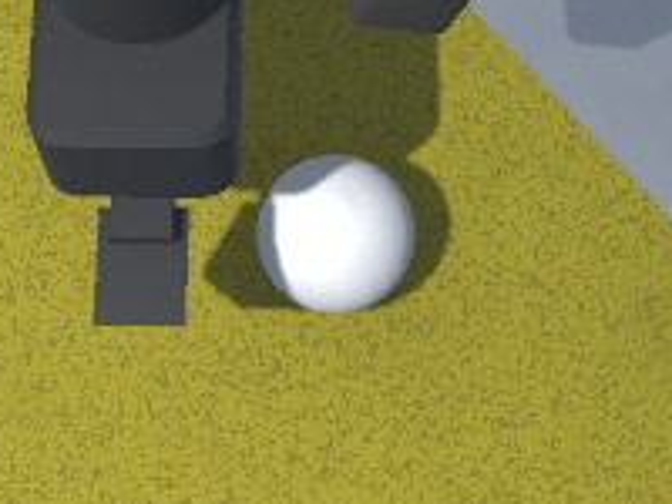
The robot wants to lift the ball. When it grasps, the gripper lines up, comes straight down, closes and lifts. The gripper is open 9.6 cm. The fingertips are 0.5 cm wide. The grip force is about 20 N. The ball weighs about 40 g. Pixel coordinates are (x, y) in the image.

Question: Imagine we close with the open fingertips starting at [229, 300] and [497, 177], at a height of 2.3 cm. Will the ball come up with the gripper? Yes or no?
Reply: Yes
